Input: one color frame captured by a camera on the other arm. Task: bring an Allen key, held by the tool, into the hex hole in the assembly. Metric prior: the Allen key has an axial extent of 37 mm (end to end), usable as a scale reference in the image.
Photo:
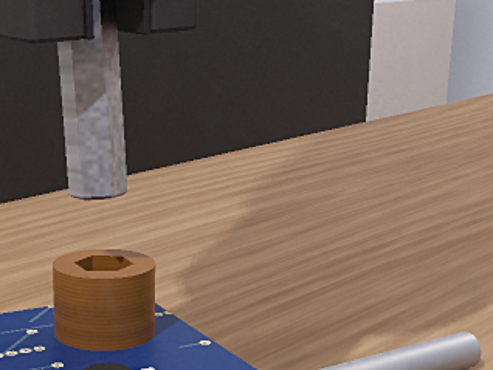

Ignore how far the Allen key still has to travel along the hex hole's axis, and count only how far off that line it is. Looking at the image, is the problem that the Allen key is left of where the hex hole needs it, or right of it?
It's left of it.
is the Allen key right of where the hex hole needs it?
no
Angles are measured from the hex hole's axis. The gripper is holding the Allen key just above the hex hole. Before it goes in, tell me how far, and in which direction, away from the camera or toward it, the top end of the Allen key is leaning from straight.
5.0 degrees, away from the camera
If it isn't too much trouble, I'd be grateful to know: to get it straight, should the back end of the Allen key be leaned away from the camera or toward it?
Toward
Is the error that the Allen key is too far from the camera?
No
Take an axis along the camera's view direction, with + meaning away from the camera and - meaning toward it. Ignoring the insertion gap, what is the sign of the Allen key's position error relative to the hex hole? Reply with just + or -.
-
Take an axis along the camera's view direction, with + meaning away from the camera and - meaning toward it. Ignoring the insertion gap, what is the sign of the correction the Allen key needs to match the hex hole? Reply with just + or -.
+
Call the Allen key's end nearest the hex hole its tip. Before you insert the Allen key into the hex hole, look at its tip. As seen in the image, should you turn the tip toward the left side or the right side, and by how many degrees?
The left side, 3.1 degrees
